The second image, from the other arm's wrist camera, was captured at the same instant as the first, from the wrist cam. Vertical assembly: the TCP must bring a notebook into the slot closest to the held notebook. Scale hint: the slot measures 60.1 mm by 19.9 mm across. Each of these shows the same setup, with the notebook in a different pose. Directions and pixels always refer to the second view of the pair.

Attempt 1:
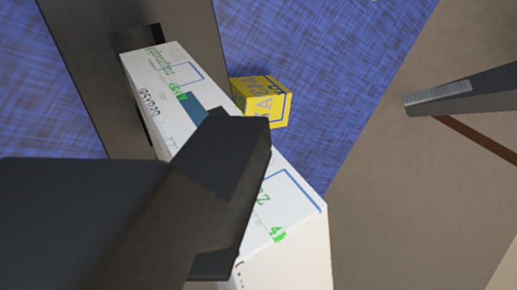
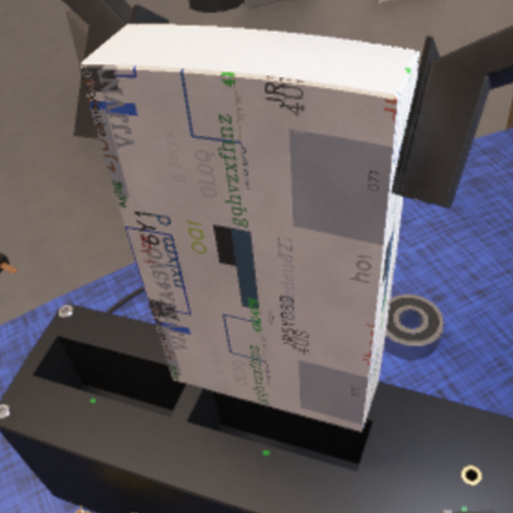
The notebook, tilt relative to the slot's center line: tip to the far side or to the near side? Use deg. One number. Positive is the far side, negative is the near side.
0.0
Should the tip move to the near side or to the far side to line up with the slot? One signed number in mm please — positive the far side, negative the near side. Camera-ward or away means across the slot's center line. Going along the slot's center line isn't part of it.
0.2
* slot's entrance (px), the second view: (279, 421)

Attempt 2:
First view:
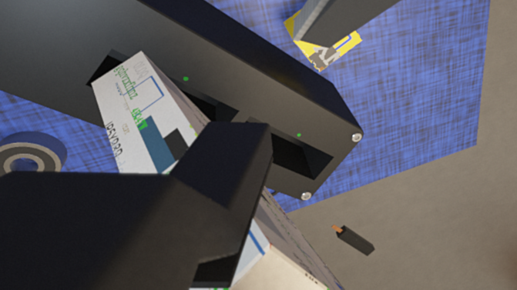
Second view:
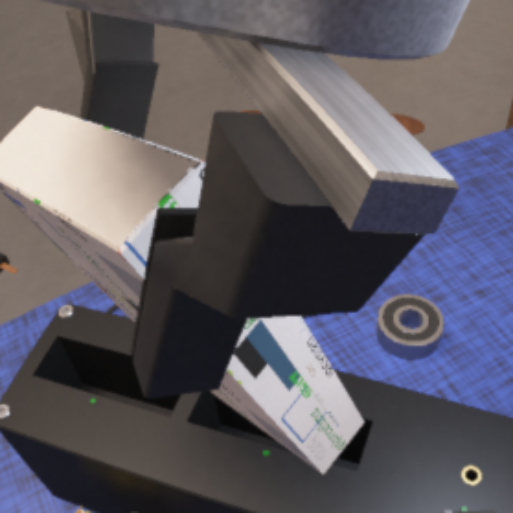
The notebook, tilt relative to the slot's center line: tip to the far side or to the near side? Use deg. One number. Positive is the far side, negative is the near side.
5.1
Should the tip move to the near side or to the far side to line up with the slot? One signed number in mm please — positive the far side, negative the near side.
2.2
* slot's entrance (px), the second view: (279, 421)

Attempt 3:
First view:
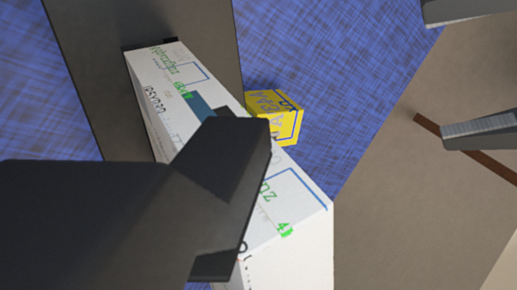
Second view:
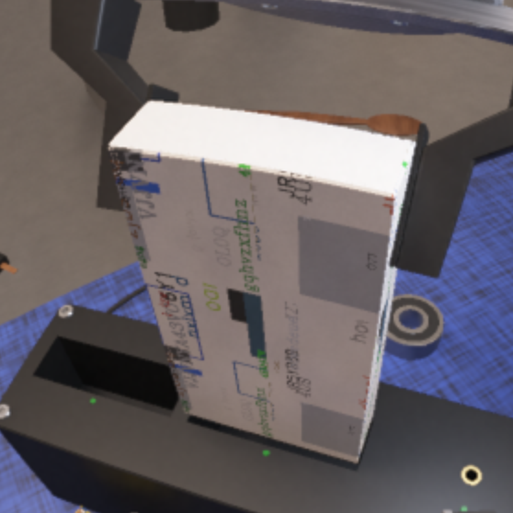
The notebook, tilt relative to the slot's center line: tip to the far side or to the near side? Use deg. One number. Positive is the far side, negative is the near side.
0.2
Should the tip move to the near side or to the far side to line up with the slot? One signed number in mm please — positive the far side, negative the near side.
-0.1
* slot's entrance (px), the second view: (279, 421)

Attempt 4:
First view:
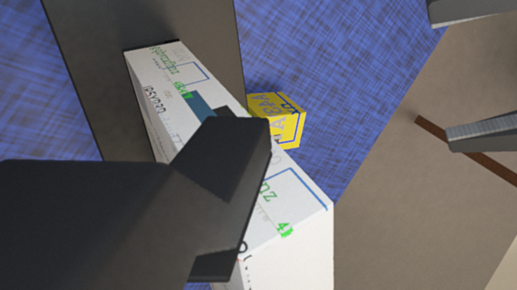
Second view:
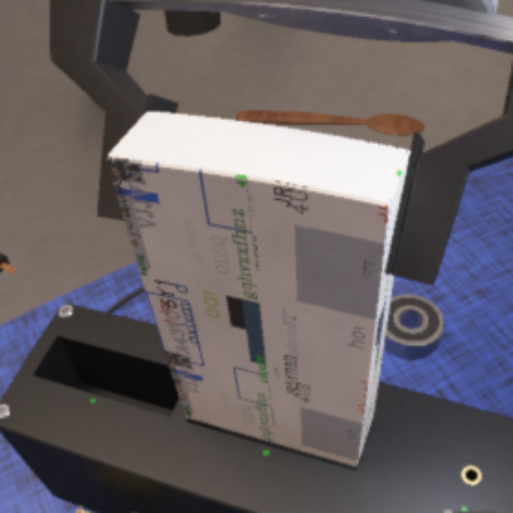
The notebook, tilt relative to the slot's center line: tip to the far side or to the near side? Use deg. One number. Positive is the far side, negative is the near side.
0.0
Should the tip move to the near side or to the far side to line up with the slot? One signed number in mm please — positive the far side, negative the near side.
0.0
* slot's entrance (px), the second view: (279, 421)

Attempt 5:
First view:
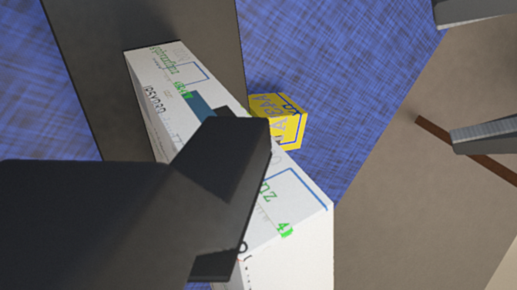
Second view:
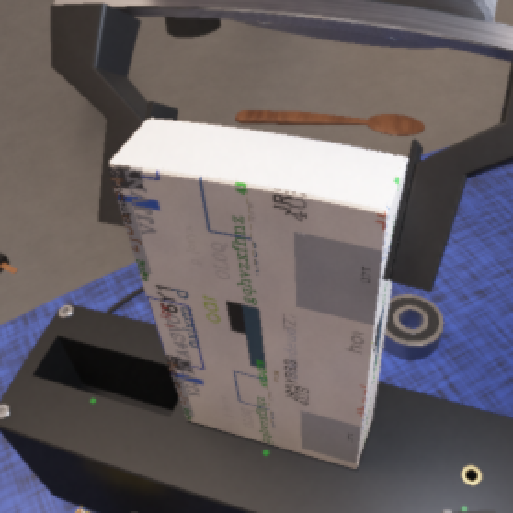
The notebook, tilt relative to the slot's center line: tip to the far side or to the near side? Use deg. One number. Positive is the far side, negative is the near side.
0.0
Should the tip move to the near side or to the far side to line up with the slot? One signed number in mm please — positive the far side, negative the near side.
-0.1
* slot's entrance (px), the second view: (279, 421)
